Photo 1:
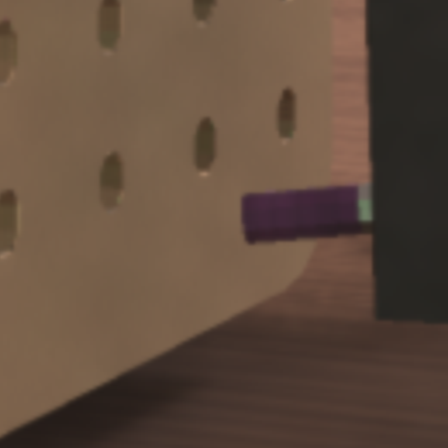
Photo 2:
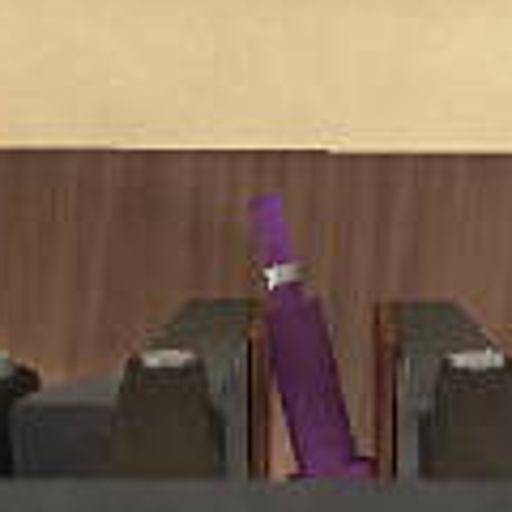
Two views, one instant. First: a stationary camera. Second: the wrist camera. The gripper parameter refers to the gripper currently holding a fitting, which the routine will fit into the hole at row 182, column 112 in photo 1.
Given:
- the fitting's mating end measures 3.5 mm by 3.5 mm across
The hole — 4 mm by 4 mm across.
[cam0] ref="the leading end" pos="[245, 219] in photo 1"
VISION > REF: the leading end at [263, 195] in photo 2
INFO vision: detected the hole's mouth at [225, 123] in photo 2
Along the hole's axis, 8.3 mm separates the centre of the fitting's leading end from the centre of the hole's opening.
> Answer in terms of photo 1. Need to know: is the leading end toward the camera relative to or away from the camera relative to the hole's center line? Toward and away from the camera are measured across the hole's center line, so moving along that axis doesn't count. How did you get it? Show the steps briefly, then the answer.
Photo 1: leading end at [245, 219], hole at [112, 182]
Photo 2: leading end at [263, 195], hole at [225, 123]
Let g be the gap along the axis, d the offset away from photo 1's camera, and s the offset downward in photo 1
s ≈ 2.0 mm
In photo 1 it looks 9.4 mm out along the axis: 0.91 g + 0.4 d = 9.4
In photo 2 it looks 4.3 mm across the axis (right is positive): 0.99 d - 0.12 s = 4.3
Solving: g = 8.3 mm, d = 4.6 mm
Answer: Away
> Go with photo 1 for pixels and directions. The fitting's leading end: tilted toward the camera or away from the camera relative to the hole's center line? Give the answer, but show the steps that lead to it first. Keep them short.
If it were straight, the fitting would be seen about 68° from end-on
It's seen about 81° from end-on
Its tail end leans 81 - 68 = 13° away from the camera, so its leading end points toward the camera
Answer: Toward
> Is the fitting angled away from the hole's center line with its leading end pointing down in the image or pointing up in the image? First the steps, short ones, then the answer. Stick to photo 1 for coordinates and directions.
Leading end at [245, 219]
10 mm back along its center line: [387, 207]
If it were straight, that would be at [380, 227]
The difference has a component of 21.2 px up in the image
At about 14.46 px/mm, that's 21.2 / 14.46 = 1.5 mm
Its tail end leans asin(1.5 / 10) = 9° that way, so its leading end points down in the image
Answer: Down
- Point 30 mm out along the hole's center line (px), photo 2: [227, 384]
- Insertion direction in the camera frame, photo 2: [0.01, -0.97, -0.22]
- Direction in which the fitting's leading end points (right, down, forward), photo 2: [-0.23, -0.97, -0.12]
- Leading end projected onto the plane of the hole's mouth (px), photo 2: [263, 122]
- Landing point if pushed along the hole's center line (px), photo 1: [136, 212]
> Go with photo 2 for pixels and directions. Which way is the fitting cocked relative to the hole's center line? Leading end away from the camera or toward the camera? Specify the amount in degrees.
Away, 7°
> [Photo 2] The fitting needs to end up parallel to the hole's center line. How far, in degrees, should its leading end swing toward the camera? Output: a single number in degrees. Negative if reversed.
7
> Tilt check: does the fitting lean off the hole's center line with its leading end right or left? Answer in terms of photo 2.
Left
